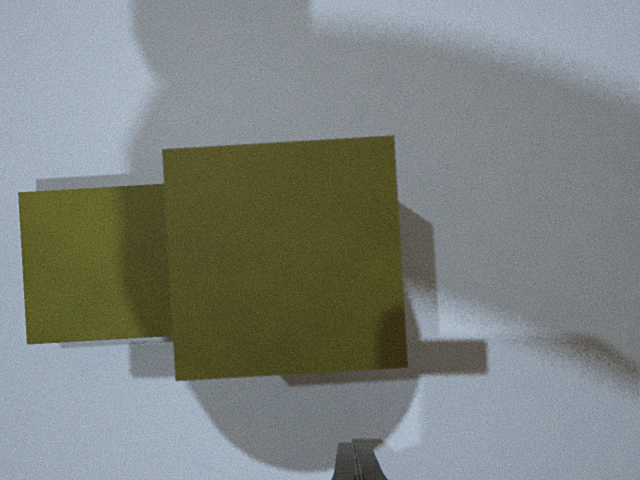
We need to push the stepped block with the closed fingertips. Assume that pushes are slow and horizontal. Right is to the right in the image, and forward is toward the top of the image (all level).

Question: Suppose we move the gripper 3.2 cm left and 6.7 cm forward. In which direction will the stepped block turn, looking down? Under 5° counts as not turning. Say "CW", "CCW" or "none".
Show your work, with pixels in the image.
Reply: The push goes from (354, 462) to (253, 254).
In the image, it goes mostly up.
The center of mass is at (251, 255). Projected to the push's height, it's at (256, 254).
The push's line passes through the center of mass.
Pushing up, through the center of mass, slides it with almost no turn.
Answer: none
